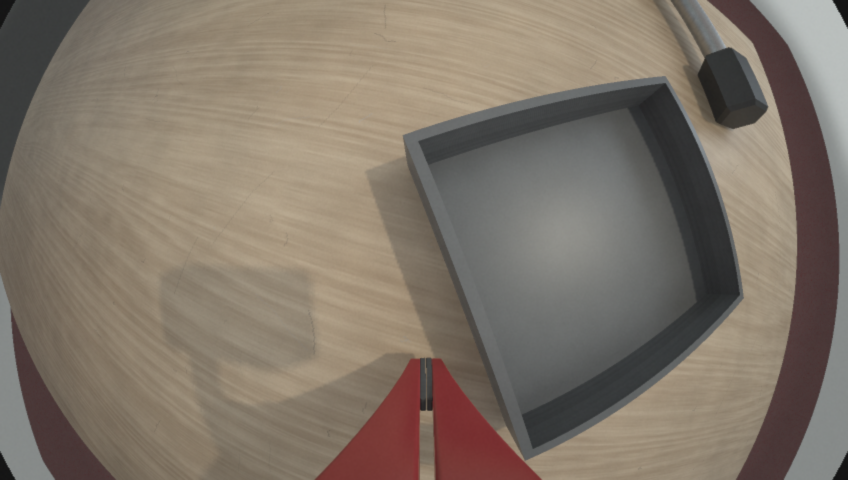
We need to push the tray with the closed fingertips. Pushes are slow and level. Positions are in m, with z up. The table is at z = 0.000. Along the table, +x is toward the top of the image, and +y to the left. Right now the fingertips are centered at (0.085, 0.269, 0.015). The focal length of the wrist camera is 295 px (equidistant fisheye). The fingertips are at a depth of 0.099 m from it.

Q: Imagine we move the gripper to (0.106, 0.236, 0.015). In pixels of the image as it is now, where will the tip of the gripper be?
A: (517, 305)

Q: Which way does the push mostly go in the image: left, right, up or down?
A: right

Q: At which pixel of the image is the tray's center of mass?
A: (609, 239)

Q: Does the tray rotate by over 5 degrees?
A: No
